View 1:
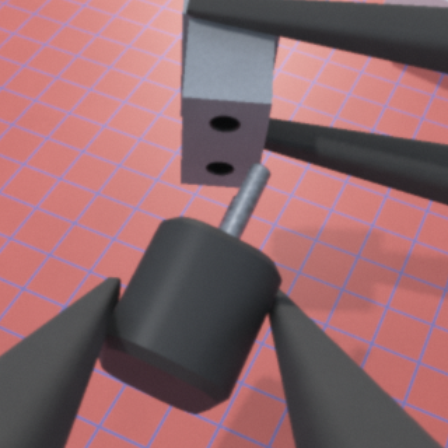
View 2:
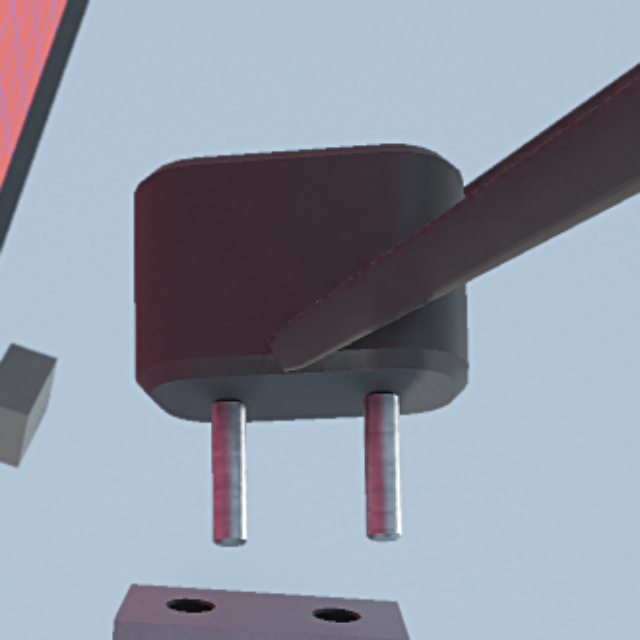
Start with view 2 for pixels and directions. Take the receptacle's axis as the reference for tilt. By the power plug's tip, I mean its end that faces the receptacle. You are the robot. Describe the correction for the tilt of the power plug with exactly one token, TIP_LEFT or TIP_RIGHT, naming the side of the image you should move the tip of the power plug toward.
TIP_LEFT

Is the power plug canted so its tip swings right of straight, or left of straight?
Right

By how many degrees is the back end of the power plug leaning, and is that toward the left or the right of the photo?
5°, toward the left.

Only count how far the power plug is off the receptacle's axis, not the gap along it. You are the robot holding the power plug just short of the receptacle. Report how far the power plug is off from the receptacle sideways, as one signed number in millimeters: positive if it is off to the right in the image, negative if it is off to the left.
+4.8 mm

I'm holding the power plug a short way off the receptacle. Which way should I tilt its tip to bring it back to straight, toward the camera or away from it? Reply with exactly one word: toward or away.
away

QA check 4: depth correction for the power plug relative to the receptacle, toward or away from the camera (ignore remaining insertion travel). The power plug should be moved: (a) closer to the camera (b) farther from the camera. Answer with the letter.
b

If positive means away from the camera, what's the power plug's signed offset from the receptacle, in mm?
-6.3 mm

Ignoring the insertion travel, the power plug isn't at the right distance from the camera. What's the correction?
Move it farther from the camera.
